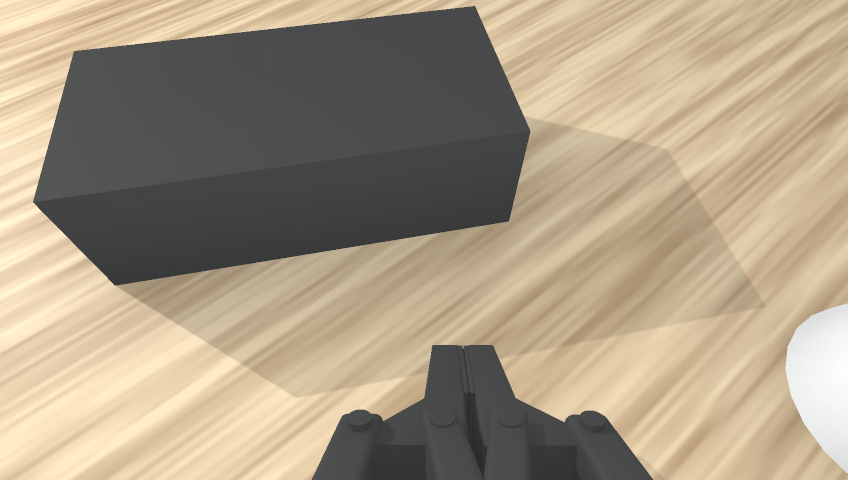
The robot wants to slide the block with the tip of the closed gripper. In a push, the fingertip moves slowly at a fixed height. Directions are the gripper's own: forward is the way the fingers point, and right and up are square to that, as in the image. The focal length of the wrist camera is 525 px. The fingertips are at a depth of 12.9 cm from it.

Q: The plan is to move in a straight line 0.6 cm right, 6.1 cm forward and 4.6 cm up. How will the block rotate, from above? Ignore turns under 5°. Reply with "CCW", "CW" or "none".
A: CCW

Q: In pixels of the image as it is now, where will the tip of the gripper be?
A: (471, 152)
